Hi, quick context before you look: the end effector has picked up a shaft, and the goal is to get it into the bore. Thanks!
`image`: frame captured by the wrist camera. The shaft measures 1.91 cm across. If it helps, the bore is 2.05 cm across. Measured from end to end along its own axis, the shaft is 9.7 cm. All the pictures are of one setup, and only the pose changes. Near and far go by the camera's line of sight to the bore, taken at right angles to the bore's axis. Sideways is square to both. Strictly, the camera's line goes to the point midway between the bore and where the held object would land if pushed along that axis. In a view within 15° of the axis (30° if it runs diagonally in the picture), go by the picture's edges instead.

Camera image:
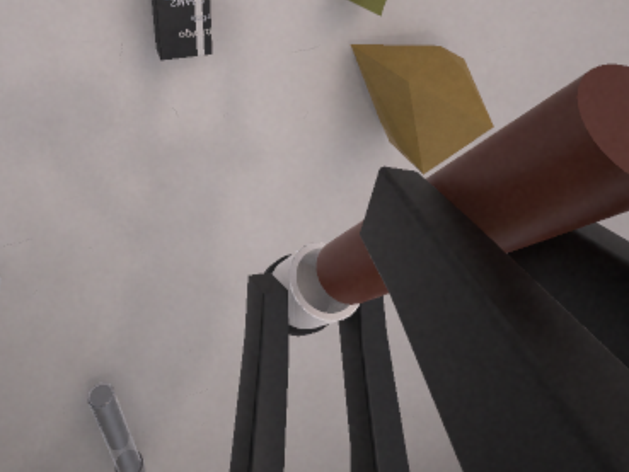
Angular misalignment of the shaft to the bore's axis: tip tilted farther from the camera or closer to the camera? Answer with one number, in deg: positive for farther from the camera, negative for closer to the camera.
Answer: 0

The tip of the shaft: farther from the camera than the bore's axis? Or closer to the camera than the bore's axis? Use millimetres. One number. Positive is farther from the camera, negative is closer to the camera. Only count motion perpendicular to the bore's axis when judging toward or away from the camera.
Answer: 0.3

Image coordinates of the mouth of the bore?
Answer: (326, 279)

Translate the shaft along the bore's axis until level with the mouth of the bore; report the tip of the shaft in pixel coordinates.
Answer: (328, 280)

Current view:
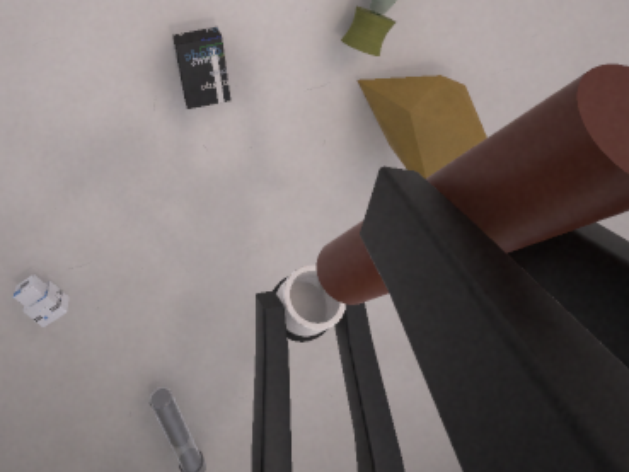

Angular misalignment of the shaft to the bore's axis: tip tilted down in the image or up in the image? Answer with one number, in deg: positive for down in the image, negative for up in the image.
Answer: -1

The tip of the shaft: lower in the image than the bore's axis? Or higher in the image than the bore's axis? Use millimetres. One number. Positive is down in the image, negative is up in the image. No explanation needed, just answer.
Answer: 3.2

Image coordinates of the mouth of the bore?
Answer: (315, 296)

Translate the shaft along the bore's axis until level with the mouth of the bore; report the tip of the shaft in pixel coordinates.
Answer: (304, 304)

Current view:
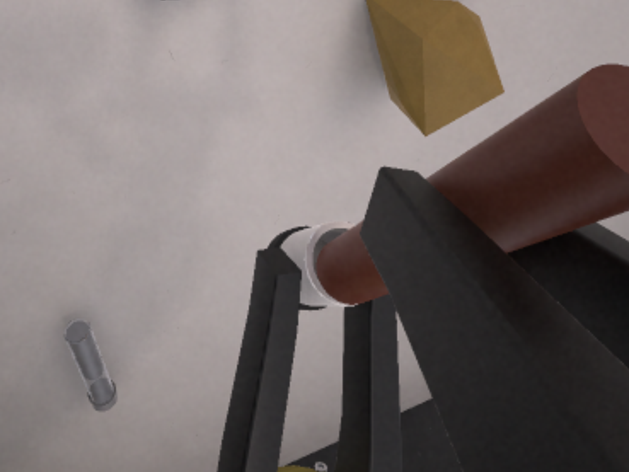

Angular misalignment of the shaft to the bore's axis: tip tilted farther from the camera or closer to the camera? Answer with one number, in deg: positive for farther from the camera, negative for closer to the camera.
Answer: 3

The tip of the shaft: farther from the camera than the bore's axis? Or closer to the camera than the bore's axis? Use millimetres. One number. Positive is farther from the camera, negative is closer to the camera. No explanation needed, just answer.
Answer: -0.5

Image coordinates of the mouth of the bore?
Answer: (343, 262)

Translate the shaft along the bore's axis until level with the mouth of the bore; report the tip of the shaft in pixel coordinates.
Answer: (344, 271)

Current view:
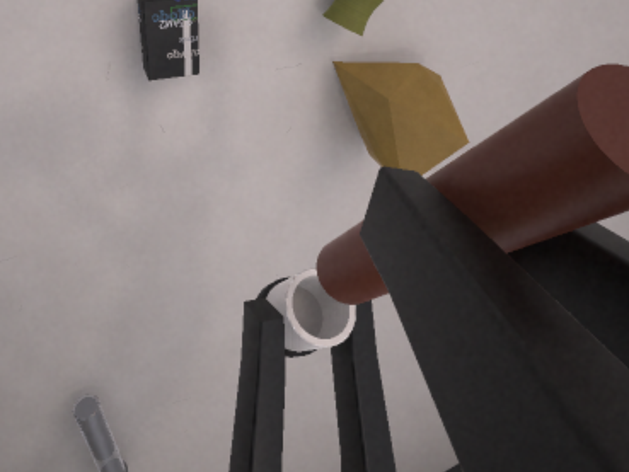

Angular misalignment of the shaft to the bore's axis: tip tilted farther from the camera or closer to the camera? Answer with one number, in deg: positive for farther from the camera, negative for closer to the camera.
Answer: 2

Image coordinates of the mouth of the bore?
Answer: (321, 306)

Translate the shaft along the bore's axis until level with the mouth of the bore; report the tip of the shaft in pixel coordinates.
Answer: (313, 286)

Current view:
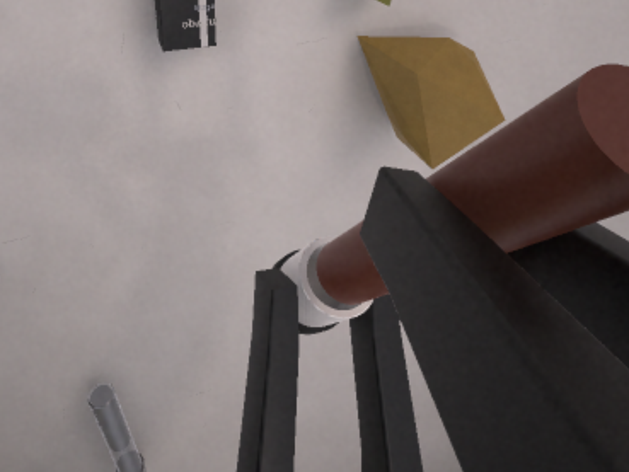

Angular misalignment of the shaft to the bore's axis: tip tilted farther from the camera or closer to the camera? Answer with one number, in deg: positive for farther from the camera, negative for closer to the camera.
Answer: 0

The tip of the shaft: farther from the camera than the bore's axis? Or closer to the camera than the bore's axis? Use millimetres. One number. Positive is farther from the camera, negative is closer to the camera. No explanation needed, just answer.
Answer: 0.0

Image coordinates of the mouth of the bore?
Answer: (338, 275)

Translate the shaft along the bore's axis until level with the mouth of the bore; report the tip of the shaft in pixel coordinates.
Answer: (338, 275)

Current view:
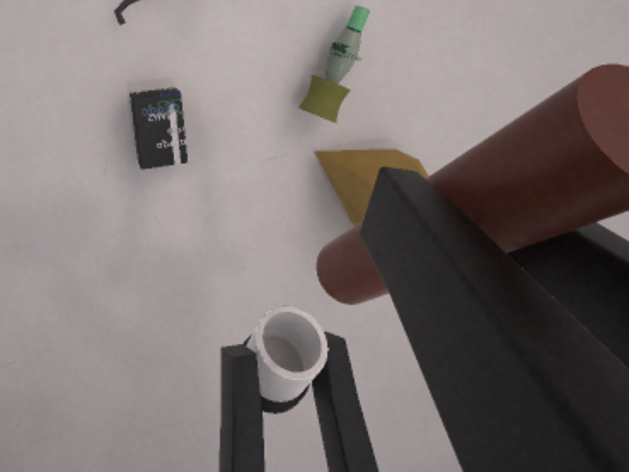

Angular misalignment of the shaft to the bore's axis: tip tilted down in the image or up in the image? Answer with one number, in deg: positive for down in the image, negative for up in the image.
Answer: -17

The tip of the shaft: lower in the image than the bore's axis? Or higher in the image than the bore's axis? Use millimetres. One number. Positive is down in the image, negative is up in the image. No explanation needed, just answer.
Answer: -5.6

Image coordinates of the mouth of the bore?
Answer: (292, 340)

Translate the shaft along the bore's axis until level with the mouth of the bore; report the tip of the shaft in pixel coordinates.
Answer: (308, 325)

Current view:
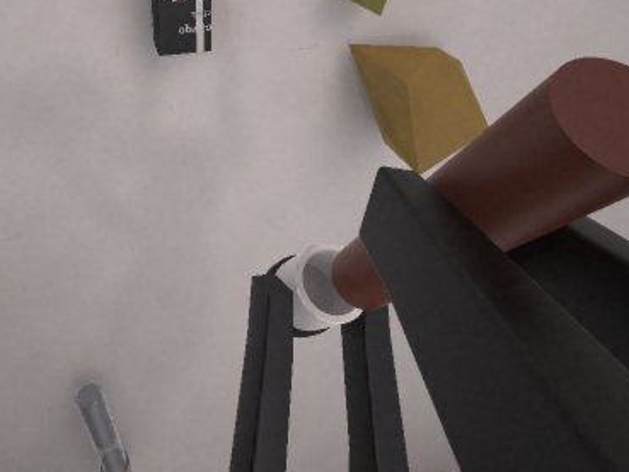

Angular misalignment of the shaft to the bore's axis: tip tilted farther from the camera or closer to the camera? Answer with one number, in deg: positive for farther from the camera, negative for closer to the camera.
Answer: 5

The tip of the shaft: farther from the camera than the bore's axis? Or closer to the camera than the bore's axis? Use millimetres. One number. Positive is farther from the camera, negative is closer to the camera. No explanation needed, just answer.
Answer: 3.0

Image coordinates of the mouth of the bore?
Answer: (332, 281)

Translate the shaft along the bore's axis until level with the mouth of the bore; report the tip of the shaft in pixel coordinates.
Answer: (343, 284)

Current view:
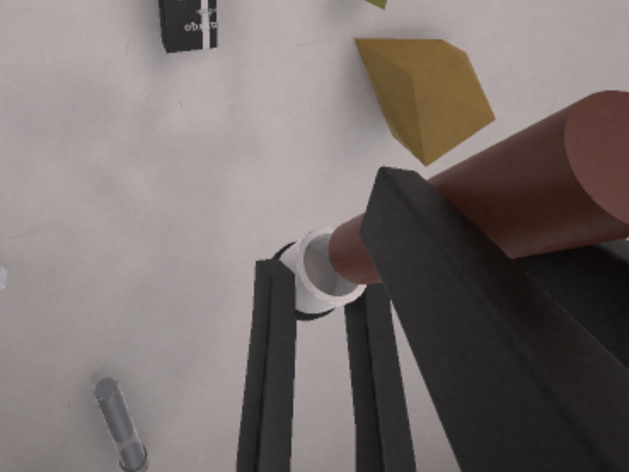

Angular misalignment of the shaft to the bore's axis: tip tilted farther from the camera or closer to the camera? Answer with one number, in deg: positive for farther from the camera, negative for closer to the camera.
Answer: 7

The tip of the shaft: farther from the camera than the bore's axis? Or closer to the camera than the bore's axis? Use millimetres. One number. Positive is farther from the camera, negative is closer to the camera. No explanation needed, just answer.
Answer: 1.8

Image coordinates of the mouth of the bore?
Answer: (333, 264)

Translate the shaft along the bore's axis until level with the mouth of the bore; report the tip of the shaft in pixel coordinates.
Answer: (338, 263)
